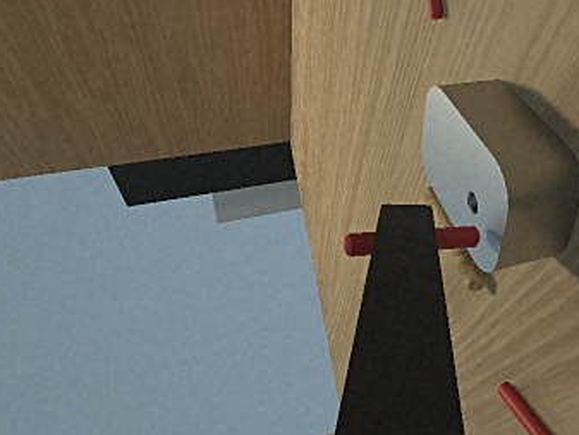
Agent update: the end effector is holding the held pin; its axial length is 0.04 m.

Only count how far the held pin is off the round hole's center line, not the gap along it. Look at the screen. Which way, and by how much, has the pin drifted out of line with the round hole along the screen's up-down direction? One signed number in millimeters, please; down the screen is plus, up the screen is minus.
+10 mm

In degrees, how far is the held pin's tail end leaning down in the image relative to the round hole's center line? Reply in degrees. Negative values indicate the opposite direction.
-8

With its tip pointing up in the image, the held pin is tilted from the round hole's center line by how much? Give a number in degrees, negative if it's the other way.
-8

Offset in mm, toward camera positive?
5 mm

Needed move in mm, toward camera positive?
-5 mm

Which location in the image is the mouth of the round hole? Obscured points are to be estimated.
[472, 203]

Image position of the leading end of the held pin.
[477, 236]

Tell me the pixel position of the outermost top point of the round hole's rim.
[470, 192]

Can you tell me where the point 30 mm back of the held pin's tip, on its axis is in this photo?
[380, 242]

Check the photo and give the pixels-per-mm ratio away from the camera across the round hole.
1.3

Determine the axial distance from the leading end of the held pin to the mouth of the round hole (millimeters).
3 mm

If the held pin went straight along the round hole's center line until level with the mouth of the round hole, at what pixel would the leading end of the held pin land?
[485, 234]
